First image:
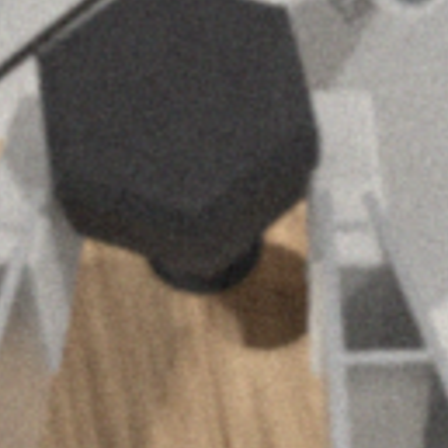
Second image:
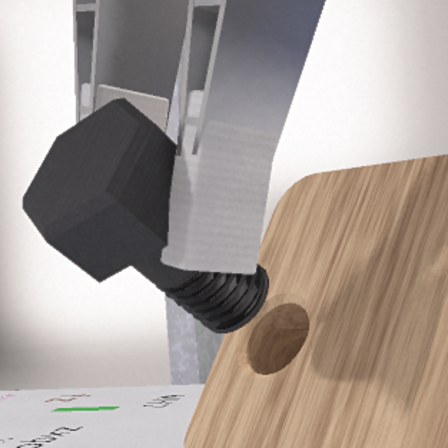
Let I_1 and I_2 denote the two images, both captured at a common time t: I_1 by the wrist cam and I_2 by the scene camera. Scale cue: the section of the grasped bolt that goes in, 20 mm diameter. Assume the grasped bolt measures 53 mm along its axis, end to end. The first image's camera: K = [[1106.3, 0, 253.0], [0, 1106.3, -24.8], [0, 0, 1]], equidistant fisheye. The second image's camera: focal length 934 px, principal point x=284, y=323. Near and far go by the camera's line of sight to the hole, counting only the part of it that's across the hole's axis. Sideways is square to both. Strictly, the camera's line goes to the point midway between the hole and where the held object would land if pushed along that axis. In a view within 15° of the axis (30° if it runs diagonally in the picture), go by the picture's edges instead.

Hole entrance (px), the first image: x=264, y=290
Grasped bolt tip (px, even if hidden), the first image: x=204, y=239
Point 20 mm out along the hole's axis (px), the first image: x=268, y=250
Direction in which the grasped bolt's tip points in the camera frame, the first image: [0.03, 0.54, 0.84]
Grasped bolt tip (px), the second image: x=236, y=299
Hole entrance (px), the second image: x=272, y=334
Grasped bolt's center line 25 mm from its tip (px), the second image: x=169, y=240
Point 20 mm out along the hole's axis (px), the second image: x=221, y=297
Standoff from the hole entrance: 23 mm
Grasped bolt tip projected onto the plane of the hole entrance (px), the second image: x=297, y=344
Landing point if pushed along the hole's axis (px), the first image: x=205, y=288
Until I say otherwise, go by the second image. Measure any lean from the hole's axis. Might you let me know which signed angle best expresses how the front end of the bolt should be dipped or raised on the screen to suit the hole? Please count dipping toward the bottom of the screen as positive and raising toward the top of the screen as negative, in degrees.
-4°
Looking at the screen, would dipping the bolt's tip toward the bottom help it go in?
No
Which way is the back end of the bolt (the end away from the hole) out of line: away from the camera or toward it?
Toward it
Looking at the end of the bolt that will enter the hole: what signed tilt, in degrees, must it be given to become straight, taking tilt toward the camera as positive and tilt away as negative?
3°
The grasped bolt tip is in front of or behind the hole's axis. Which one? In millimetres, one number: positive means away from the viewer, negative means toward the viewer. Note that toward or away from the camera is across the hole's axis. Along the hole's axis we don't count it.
-10
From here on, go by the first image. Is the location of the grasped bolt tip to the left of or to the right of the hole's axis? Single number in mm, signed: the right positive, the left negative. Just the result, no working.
-10
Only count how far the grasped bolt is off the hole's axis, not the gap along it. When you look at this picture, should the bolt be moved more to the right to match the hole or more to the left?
right
